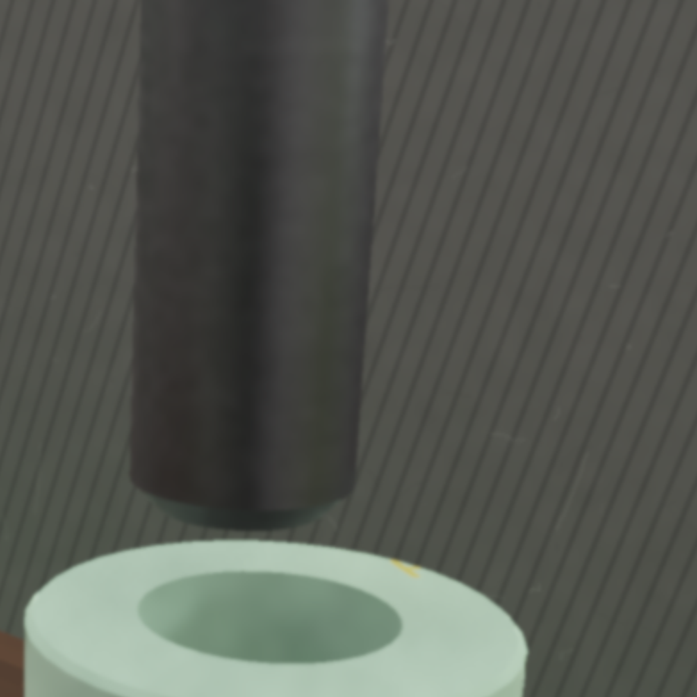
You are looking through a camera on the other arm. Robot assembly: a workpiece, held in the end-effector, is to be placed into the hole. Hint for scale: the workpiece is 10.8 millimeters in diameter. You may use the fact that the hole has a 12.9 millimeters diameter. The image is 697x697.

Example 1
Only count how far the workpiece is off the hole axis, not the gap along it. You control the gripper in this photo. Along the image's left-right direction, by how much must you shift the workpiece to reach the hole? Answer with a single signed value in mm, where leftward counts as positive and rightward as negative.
-1.6 mm
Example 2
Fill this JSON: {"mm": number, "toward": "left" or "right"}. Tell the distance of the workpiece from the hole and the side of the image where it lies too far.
{"mm": 1.6, "toward": "left"}
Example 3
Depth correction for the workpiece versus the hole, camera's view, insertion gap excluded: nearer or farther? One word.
nearer
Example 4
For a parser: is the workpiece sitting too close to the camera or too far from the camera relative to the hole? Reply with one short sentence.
It is too far from the camera.
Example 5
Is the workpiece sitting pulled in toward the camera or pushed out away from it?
Pushed out away from the camera, 0.8 mm.
